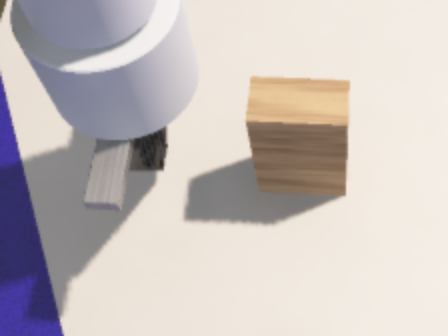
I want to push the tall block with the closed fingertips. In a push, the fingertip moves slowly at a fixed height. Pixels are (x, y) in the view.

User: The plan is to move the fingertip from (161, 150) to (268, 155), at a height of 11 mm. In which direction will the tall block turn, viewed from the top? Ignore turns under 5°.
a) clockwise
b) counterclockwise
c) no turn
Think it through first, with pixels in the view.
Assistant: In the view, it goes mostly right.
The center of mass is at (301, 139). Projected to the push's height, it's at (303, 161).
The push's line passes through the center of mass.
Pushing right, through the center of mass, slides it with almost no turn.
Answer: c
